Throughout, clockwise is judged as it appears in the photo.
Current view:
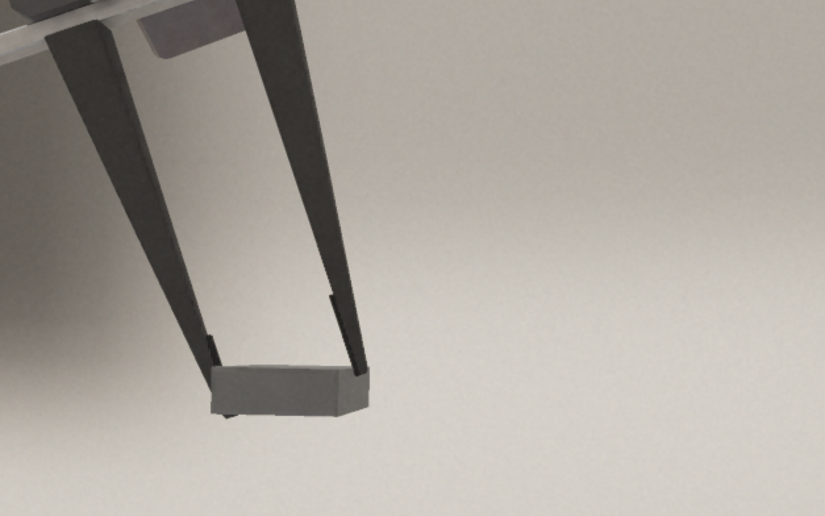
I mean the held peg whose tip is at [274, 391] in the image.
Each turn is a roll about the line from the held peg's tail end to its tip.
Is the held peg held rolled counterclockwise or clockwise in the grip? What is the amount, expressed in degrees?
Clockwise, 19.3°

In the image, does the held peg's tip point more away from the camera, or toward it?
Toward
